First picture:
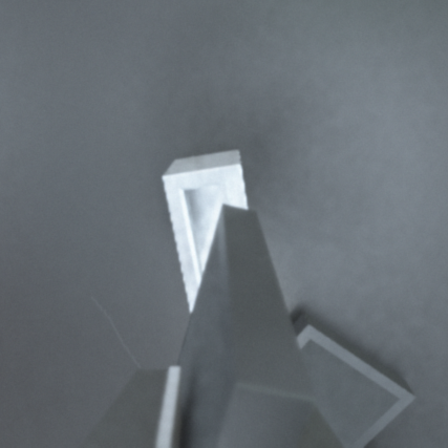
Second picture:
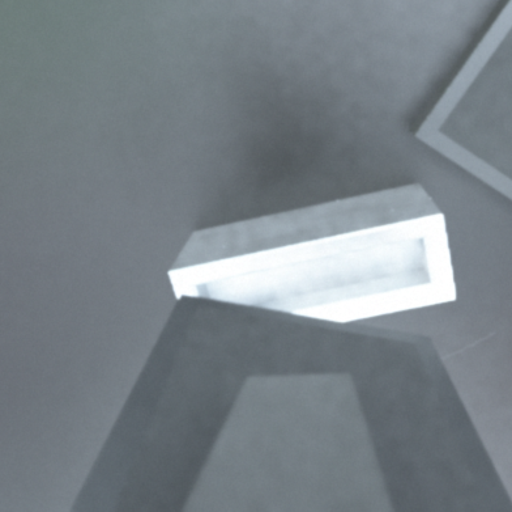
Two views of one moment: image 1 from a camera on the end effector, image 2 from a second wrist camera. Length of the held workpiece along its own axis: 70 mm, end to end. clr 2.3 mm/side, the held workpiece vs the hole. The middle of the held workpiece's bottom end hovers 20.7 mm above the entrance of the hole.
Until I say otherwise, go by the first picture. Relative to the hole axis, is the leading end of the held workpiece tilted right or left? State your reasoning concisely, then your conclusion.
Leading end at [211, 299]
30 mm back along its center line: [211, 368]
If it were straight, that would be at [205, 365]
The difference has a component of 6.1 px right
At about 4.19 px/mm, that's 6.1 / 4.19 = 1.5 mm
Its back end leans asin(1.5 / 30) = 3° that way, so its leading end points left
=> Left

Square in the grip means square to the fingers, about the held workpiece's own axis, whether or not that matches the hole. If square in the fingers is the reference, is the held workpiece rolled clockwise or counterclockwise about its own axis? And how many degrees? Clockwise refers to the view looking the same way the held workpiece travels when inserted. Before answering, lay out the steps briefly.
Across its leading end, its midline runs from [195, 296] to [227, 303]
Square in the fingers, that would run from [195, 299] to [228, 299]
So it's rolled about 14° clockwise
=> Clockwise, 14 degrees

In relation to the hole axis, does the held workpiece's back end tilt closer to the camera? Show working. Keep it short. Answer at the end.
Leading end at [211, 299]
30 mm back along its center line: [211, 368]
If it were straight, that would be at [205, 365]
The difference has a component of 2.9 px farther from the camera
At about 3.56 px/mm, that's 2.9 / 3.56 = 0.8 mm
Its back end leans asin(0.8 / 30) = 2° that way, so its leading end points closer to the camera
=> No

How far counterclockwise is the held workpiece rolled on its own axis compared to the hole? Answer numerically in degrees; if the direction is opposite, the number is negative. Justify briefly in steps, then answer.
Across its leading end, its midline runs from [195, 296] to [227, 303]
Matched to the hole, that would run from [195, 302] to [228, 297]
So it's rolled about 24° clockwise
=> -24
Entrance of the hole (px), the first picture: [220, 276]
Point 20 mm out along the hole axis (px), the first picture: [218, 306]
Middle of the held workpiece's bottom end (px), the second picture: [303, 333]
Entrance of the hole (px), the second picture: [313, 286]
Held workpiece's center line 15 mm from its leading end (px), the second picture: [304, 368]
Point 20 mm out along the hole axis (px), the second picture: [313, 324]
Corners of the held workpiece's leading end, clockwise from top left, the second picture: [181, 293], [429, 335], [419, 370], [175, 330]
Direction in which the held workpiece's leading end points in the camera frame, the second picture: [-0.03, -0.25, 0.97]
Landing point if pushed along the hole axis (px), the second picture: [304, 293]
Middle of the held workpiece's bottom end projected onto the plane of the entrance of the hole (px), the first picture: [214, 270]

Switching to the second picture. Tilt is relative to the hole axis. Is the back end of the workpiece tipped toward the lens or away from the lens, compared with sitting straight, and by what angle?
Toward the lens, 3°
